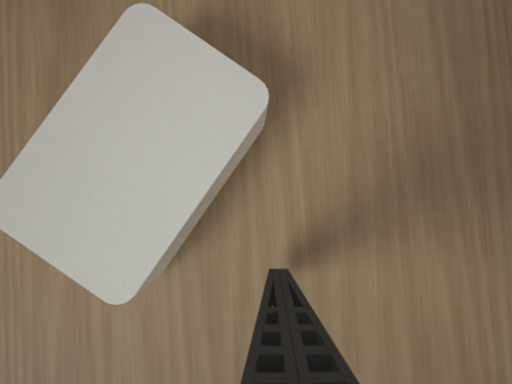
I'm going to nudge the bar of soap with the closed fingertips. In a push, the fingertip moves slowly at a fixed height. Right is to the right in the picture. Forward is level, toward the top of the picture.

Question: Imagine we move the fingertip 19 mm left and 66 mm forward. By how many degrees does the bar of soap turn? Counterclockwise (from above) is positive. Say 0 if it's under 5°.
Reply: 22

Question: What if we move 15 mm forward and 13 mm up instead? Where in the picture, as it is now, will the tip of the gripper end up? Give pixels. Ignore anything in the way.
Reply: [281, 244]

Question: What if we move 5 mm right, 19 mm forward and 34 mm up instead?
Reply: [313, 242]

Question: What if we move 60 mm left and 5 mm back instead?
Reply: [114, 293]
